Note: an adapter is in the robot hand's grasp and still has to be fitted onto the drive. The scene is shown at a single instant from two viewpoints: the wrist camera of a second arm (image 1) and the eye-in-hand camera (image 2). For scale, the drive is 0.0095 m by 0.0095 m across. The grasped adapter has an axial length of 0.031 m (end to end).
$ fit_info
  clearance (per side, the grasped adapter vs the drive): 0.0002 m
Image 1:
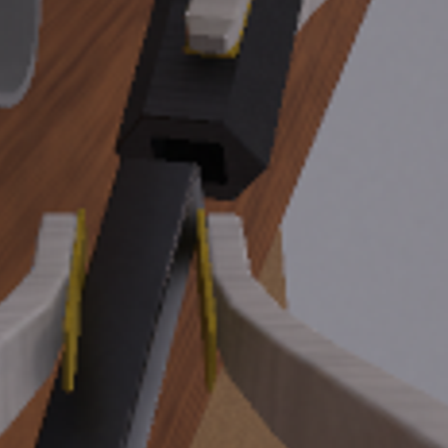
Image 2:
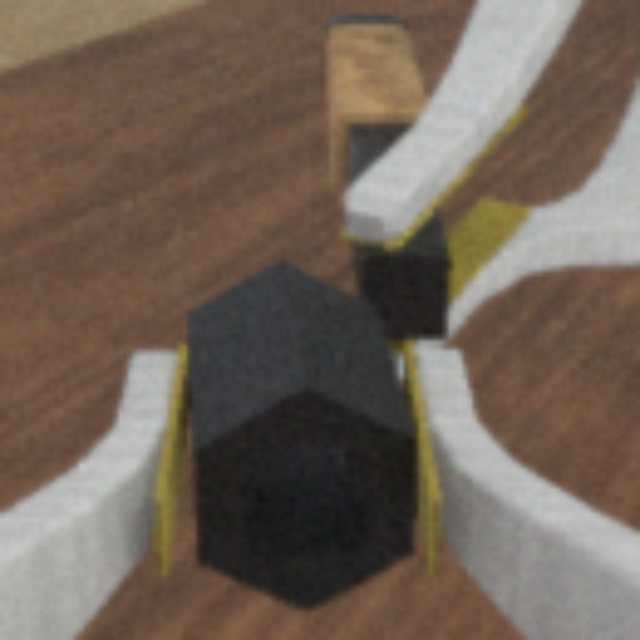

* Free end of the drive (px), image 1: (163, 185)
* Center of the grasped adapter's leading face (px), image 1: (189, 161)
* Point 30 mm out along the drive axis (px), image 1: (211, 7)
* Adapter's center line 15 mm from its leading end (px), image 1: (210, 73)
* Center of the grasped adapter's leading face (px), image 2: (282, 359)
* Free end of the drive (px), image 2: (405, 298)
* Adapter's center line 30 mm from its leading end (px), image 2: (306, 500)
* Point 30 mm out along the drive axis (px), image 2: (425, 418)
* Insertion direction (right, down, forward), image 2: [0.00, -0.44, 0.90]
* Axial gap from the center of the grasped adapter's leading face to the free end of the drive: 14.2 mm
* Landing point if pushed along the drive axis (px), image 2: (283, 306)
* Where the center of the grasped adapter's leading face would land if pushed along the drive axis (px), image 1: (166, 247)
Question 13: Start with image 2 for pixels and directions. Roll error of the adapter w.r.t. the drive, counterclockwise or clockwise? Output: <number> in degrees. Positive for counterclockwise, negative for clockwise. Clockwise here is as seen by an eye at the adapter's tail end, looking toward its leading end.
1
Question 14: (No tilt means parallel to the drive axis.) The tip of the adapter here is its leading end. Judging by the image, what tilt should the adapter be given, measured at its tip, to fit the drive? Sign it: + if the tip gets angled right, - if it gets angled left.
4°
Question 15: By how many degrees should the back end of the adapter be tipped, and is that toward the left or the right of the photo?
4°, toward the left.
